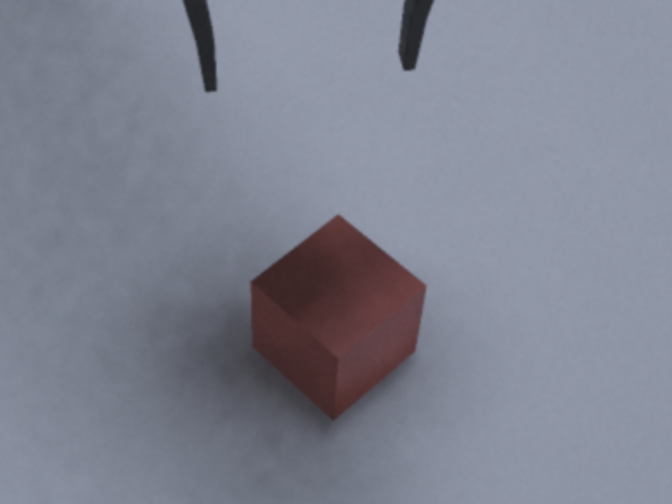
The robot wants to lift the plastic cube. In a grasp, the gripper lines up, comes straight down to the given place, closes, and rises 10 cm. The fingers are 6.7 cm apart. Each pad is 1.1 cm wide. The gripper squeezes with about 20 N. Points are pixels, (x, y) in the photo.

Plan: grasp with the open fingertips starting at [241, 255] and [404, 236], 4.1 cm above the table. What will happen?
It slips out as the fingers close.
